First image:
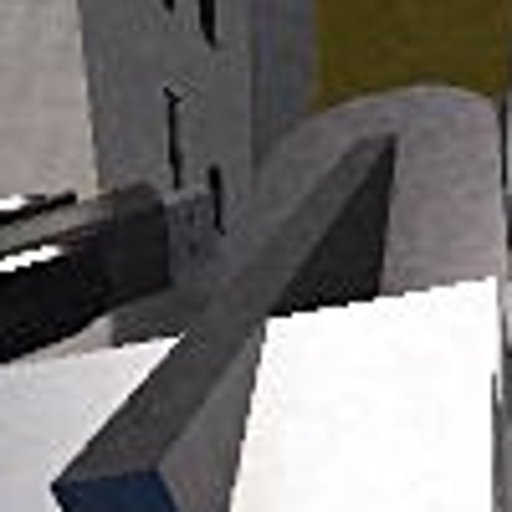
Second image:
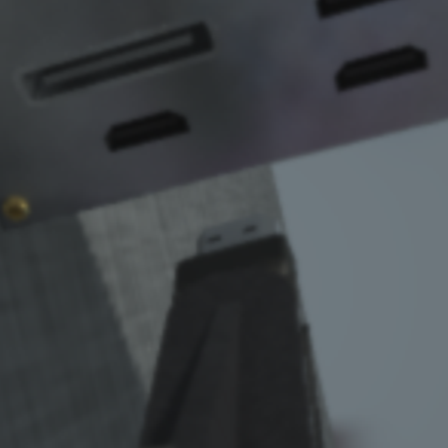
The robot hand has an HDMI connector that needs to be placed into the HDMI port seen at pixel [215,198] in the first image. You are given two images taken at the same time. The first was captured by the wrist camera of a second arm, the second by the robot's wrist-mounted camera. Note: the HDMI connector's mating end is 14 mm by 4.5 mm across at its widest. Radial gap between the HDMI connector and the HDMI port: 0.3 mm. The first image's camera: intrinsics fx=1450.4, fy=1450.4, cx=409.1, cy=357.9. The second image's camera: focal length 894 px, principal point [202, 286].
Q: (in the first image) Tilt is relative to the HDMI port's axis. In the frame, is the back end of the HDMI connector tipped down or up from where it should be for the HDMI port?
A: up

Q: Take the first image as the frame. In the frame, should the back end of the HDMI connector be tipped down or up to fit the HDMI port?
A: down

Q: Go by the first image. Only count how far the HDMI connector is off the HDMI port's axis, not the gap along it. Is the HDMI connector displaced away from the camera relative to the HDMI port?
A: No

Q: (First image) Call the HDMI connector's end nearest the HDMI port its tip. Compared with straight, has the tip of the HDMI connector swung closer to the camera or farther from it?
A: closer

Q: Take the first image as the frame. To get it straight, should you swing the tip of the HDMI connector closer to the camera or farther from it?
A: farther
